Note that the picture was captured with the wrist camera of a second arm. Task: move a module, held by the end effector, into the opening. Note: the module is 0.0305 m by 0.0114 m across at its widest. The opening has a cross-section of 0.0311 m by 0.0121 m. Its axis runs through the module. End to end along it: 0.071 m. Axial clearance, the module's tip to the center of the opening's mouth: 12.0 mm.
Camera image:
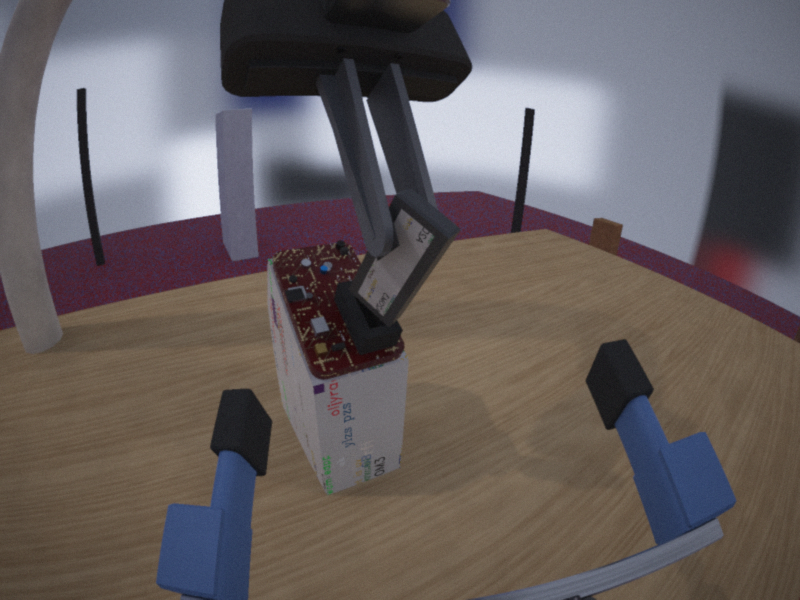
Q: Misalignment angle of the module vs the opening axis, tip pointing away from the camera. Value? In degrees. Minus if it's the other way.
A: 0
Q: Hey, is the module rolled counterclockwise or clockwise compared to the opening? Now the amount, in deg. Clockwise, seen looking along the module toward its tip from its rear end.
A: counterclockwise, 27°
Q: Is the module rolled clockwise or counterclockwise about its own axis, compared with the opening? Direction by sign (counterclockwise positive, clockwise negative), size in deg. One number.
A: 27
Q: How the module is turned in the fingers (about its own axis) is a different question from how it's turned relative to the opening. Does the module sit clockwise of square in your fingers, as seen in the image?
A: No
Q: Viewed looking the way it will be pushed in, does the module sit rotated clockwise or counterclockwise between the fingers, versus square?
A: counterclockwise
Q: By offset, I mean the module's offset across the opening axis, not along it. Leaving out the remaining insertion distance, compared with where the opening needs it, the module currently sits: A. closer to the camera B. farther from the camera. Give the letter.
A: A
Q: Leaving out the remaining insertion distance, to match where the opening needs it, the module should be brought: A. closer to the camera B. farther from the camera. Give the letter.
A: B
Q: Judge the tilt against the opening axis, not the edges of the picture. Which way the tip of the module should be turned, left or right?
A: It should be turned to the right.
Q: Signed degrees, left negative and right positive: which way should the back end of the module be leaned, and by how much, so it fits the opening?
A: -8°
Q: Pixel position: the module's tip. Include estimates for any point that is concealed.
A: (373,304)
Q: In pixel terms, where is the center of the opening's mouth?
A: (369,305)
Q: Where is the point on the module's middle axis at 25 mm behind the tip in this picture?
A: (390,276)
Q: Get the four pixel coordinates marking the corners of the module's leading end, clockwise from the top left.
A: (350,291), (360,284), (396,317), (387,325)
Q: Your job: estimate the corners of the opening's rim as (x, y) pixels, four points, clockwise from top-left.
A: (350,288), (368,284), (389,323), (370,328)
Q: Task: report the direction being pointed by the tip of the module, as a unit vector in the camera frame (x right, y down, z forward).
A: [-0.39, 0.59, 0.71]
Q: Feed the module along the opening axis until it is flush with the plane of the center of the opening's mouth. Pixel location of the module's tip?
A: (369,317)
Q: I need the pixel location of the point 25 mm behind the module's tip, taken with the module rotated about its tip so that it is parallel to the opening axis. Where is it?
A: (384,273)
